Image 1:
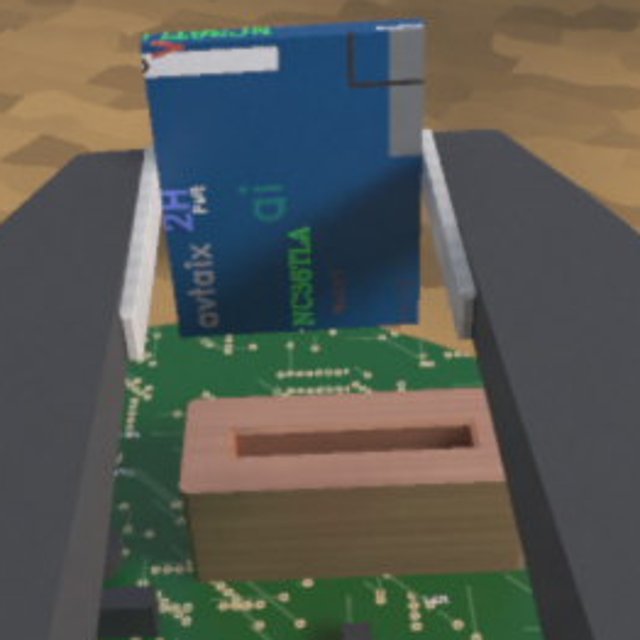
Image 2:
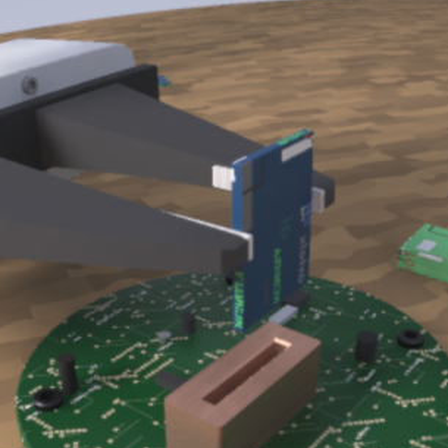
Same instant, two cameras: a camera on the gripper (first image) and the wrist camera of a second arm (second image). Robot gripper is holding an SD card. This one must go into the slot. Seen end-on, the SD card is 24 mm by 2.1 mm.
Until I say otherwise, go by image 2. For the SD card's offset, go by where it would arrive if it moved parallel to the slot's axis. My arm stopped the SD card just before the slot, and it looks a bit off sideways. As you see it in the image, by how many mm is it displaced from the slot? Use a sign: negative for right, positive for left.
-4.8 mm
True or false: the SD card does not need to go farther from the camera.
True
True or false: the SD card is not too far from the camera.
False
